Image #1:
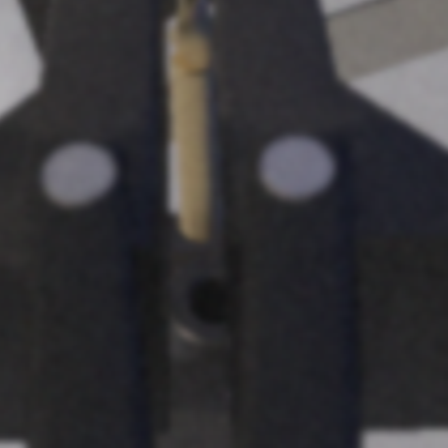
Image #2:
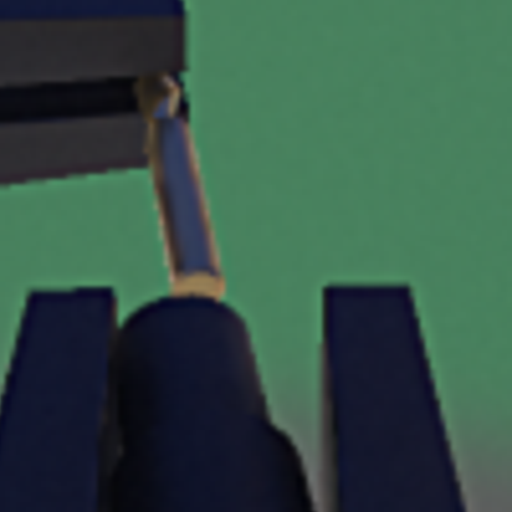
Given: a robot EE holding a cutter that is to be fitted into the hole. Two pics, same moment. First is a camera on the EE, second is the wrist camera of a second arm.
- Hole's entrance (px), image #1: (216, 297)
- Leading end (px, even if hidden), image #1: (201, 225)
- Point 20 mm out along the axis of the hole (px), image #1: (210, 186)
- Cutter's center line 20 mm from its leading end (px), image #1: (195, 105)
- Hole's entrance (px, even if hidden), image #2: (180, 348)
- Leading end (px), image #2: (199, 290)
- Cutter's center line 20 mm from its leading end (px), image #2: (175, 172)
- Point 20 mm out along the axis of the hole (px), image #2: (155, 218)
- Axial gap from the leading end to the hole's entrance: 9.7 mm
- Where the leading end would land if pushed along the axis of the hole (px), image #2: (213, 356)
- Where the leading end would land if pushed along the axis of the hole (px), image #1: (204, 276)
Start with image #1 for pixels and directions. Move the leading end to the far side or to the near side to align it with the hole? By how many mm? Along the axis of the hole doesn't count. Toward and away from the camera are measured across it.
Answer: 2.8 mm to the near side
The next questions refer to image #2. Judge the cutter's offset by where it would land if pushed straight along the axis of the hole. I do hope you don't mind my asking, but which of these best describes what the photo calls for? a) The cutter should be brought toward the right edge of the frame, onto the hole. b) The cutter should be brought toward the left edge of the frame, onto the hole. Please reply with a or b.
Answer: b
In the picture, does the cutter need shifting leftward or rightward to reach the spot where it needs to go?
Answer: It needs shifting leftward.
